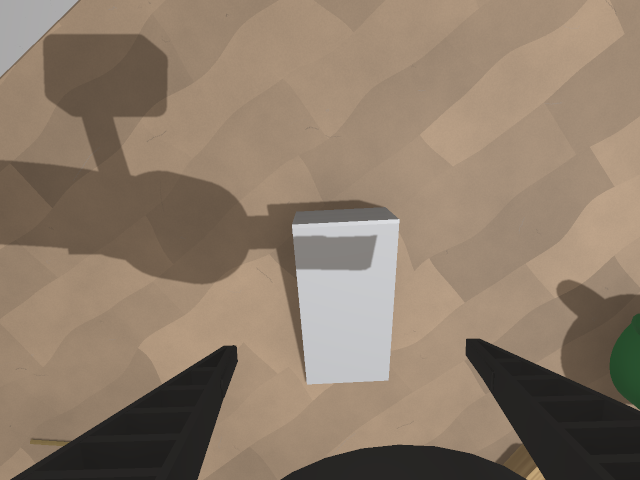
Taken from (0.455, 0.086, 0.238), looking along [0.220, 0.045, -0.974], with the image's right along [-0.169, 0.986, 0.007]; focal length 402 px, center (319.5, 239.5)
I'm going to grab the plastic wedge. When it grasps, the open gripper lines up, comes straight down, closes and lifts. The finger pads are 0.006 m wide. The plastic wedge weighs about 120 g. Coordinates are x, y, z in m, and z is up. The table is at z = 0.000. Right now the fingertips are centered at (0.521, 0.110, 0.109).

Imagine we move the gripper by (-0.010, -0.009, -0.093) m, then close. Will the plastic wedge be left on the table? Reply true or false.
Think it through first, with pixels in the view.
Open fingertips: (255, 253) and (395, 249)
Their height above the table: 0.016 m
Way in: clear.
The fingers overlap it by 0.020 m from their tips.
Width at the pads: 0.054 m
Once gripped, the pads press on it about 5° from head-on.
Weight: about 120 g
Center of mass: (344, 281), 0.019 m horizontally from the middle of where it's gripped
The pads can hold that.
Answer: false

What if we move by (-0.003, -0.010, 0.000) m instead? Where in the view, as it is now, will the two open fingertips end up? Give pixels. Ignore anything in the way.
(210, 340) and (440, 334)

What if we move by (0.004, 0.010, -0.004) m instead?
(266, 362) and (486, 356)

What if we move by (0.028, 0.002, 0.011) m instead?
(227, 446) and (463, 439)

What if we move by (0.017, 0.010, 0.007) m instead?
(255, 413) and (488, 406)
